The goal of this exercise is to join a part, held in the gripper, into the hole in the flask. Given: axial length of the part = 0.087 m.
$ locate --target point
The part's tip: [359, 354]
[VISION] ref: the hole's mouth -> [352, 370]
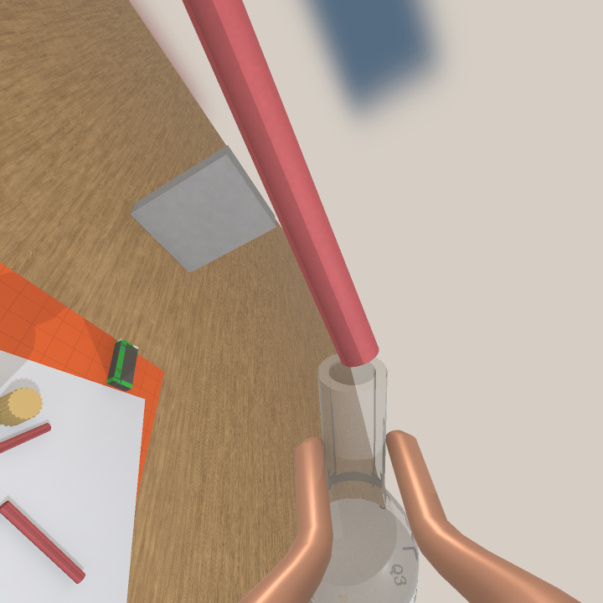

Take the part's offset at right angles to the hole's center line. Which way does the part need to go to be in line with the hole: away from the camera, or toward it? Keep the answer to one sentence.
It needs to go away from the camera.

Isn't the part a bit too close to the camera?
Yes

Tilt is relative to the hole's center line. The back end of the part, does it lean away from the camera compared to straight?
Yes

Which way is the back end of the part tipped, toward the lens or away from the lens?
Away from the lens

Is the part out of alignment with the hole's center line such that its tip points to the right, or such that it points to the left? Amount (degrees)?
19 degrees right

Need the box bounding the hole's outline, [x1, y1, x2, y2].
[328, 357, 375, 385]

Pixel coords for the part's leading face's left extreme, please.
[340, 360]

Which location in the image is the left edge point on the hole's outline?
[328, 370]

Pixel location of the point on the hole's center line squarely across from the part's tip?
[351, 352]

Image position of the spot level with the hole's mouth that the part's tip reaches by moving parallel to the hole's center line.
[359, 373]
